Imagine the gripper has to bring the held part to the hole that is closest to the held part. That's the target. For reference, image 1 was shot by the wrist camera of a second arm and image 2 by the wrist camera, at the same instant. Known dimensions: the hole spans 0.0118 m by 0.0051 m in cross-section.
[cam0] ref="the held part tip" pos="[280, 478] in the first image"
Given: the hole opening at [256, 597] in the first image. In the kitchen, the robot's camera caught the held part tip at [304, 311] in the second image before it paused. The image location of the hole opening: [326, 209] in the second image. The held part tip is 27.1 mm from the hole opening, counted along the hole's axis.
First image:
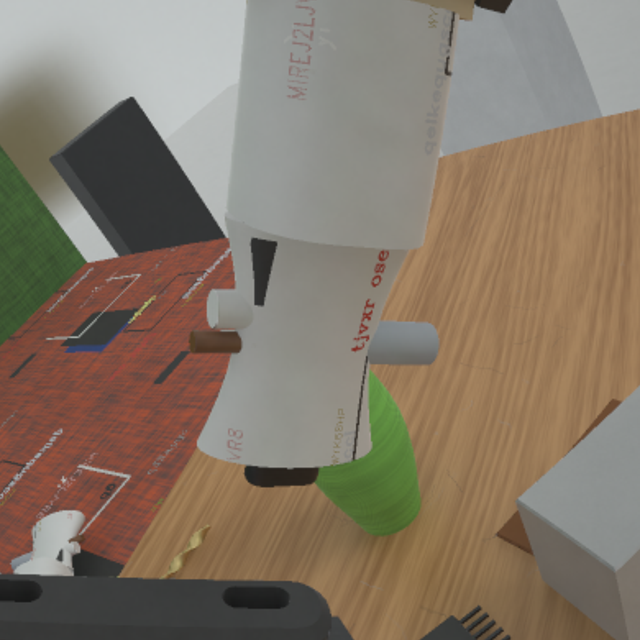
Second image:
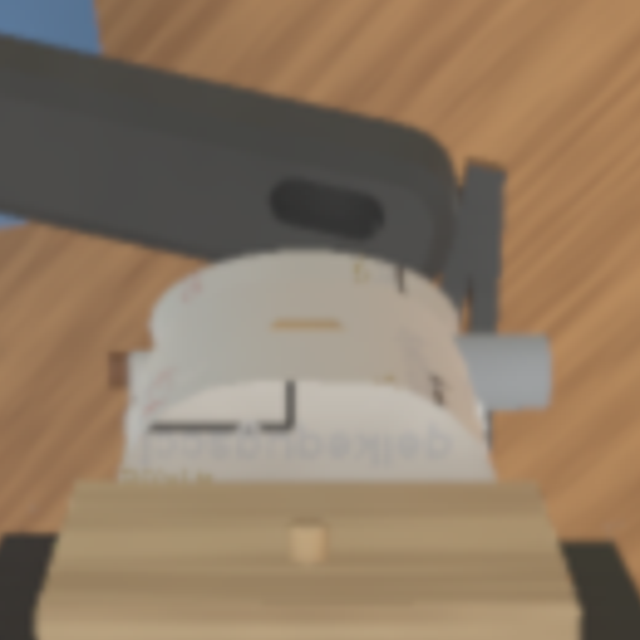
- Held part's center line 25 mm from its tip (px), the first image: [309, 317]
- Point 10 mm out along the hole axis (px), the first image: [264, 555]
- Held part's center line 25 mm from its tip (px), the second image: [305, 382]
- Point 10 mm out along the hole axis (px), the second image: [320, 239]
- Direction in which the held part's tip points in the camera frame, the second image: [-0.01, -0.14, 0.99]
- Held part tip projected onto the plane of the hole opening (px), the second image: [324, 223]
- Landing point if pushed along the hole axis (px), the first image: [258, 604]

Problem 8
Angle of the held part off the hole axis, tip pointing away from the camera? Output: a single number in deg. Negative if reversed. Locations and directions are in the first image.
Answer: -7.5

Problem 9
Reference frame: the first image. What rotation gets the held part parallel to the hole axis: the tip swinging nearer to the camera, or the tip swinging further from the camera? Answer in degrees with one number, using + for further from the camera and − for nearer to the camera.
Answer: 7.5

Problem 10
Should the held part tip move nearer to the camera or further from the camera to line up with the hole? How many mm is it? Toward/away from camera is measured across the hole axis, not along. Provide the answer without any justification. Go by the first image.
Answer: 1.5 mm further

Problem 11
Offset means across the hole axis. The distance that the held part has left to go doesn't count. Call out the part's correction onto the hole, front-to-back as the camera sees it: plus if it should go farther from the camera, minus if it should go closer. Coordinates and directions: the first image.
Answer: +1.5 mm

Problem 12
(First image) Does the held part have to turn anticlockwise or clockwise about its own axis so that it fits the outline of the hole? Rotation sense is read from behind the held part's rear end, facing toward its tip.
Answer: Clockwise

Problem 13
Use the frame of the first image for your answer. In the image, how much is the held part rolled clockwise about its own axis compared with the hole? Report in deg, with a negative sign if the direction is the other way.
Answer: -12.2

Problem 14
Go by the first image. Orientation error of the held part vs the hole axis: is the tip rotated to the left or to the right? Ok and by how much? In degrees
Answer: 1.3 deg left

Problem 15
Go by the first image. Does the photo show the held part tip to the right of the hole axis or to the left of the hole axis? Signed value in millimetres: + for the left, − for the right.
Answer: -0.4

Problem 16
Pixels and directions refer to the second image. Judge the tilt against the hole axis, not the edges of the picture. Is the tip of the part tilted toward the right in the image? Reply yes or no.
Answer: no

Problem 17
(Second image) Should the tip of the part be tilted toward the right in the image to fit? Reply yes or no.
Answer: yes
